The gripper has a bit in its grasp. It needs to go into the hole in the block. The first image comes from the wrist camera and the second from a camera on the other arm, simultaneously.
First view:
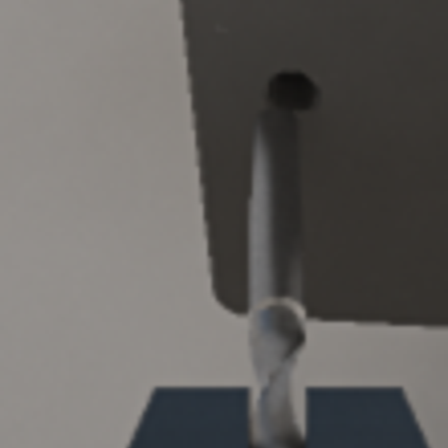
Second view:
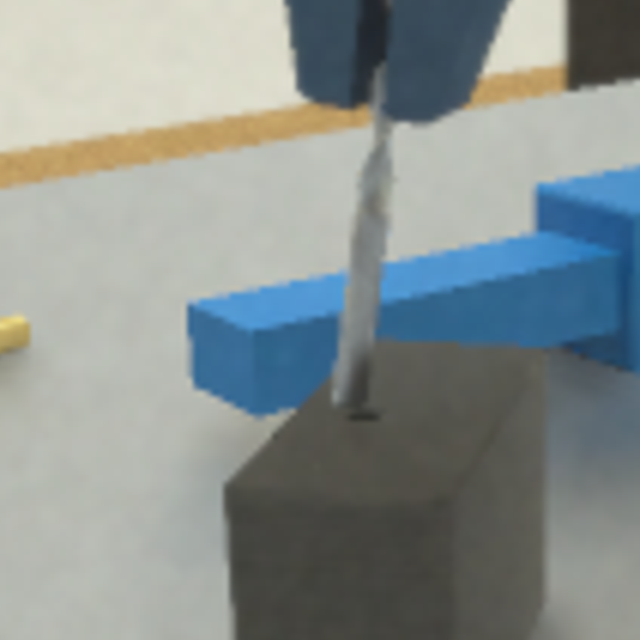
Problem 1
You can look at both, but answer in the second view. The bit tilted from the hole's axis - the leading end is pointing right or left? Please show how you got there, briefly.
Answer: Leading end at (349, 404)
30 mm back along its center line: (378, 159)
If it were straight, that would be at (338, 155)
The difference has a component of 40.2 px right
At about 8.67 px/mm, that's 40.2 / 8.67 = 4.6 mm
Its tail end leans asin(4.6 / 30) = 9° that way, so its leading end points left
=> left

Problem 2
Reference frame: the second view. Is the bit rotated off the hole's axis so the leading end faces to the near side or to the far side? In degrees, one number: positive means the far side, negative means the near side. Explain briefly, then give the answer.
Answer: If it were straight, the bit would be seen about 72° from end-on
It's seen about 70° from end-on
Its tail end leans 72 - 70 = 2° to the near side, so its leading end points to the far side
=> 2

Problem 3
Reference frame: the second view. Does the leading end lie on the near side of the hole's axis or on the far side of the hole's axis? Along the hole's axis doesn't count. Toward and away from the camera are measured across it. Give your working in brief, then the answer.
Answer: The second view: leading end at (349, 404), hole at (364, 414)
The first view: leading end at (276, 123), hole at (292, 94)
Let g be the gap along the axis, d the offset away from the second view's camera, and s the offset to the right in the second view
s ≈ -1.8 mm
In the second view it looks 1.2 mm out along the axis: 0.95 g + 0.32 d = 1.2
In the first view it looks 2.8 mm out along the axis: 0.61 g - 0.68 d - 0.42 s = 2.8
Solving: g = 1.7 mm, d = -1.4 mm
=> near side

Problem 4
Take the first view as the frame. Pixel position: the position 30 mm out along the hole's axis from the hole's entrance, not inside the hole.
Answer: (231, 345)

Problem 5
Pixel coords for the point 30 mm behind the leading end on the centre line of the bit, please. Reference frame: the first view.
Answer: (277, 378)

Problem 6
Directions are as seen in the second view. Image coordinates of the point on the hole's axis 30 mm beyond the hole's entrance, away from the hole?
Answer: (354, 167)

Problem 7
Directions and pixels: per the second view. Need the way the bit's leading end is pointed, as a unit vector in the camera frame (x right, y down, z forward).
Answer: [-0.14, 0.91, 0.39]

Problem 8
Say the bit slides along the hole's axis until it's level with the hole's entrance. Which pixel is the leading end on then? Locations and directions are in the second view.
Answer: (349, 418)

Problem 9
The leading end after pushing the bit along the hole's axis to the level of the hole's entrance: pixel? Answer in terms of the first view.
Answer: (279, 111)

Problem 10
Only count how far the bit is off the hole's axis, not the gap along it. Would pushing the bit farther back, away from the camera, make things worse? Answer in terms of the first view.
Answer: Yes

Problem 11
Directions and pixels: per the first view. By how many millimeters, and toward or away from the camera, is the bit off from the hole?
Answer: 2.2 mm away from the camera.
